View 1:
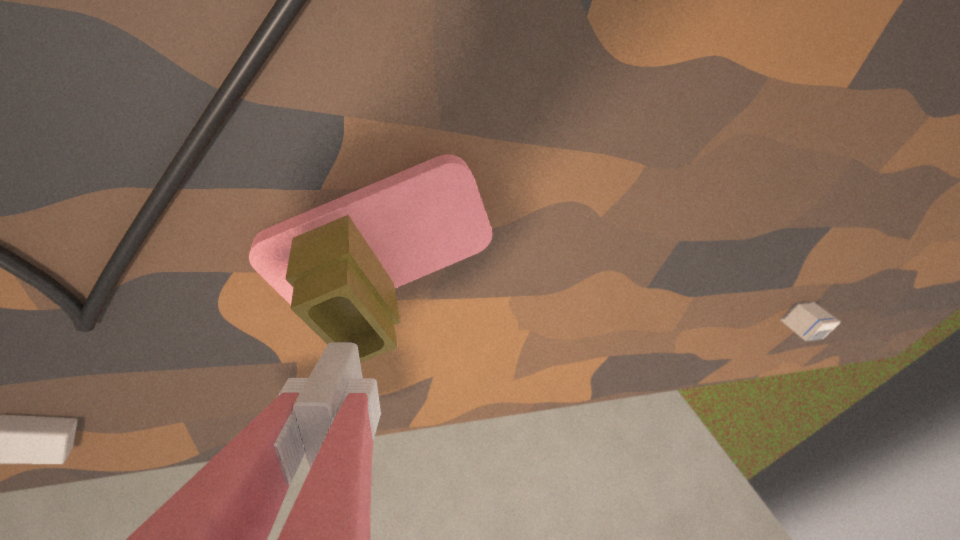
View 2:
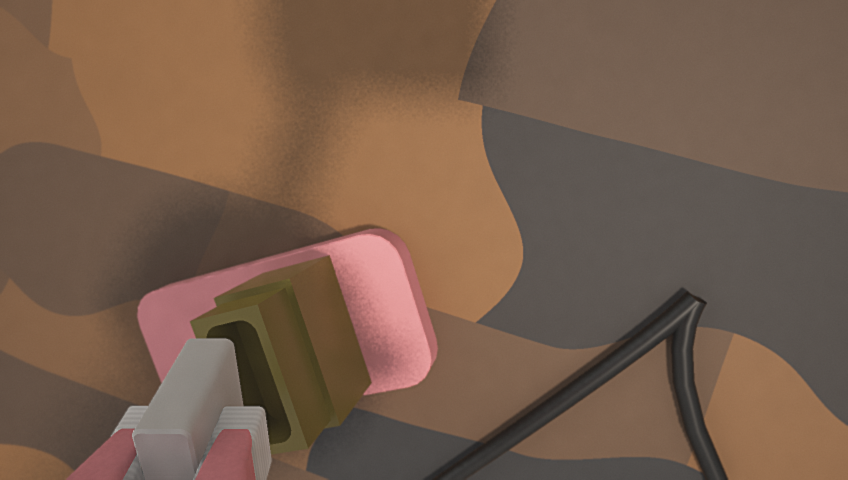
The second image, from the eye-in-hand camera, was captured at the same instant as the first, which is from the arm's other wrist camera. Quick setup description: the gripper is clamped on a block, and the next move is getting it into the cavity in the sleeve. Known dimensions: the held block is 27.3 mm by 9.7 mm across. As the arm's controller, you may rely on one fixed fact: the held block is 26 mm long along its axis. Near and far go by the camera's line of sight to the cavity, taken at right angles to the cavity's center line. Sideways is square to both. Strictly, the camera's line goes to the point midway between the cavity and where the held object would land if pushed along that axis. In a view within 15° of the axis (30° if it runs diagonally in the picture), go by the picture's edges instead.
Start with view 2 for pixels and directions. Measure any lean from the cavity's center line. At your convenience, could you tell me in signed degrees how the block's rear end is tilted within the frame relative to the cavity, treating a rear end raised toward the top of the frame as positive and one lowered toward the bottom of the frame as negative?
-20.2°
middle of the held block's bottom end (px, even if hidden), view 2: (218, 389)
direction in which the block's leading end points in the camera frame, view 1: [-0.01, -0.44, 0.90]
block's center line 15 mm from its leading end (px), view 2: (194, 442)
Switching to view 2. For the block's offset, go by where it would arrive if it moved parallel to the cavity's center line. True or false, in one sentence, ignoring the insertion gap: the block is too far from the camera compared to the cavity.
False, it is not too far from the camera.
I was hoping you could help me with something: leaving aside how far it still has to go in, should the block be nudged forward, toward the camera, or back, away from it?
back
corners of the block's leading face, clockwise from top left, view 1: (328, 342), (356, 343), (365, 404), (340, 404)
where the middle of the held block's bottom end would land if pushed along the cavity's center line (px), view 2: (254, 361)
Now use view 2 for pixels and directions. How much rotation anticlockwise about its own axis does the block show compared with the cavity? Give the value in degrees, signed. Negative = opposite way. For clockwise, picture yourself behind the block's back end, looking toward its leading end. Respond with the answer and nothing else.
-20.2
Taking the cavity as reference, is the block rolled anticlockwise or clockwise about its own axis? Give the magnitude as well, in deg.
clockwise, 20.2°
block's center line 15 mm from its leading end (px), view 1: (332, 410)
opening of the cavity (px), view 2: (248, 384)
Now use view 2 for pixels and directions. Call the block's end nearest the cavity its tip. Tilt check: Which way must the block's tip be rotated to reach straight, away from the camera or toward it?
The tip must be rotated 2.2° toward the camera.
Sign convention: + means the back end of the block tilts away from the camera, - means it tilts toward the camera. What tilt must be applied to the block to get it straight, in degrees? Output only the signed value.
+2.2
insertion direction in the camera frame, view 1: [-0.27, -0.62, 0.73]
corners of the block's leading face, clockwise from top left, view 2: (188, 338), (231, 339), (246, 435), (207, 435)
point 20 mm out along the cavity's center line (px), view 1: (350, 377)
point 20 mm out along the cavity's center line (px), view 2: (197, 428)
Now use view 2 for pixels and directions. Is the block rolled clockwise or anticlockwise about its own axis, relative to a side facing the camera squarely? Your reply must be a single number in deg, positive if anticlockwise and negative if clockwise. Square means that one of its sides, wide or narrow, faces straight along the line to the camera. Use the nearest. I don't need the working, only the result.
25.9
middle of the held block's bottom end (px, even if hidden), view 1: (348, 374)
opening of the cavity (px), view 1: (349, 329)
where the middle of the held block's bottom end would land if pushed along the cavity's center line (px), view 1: (347, 342)
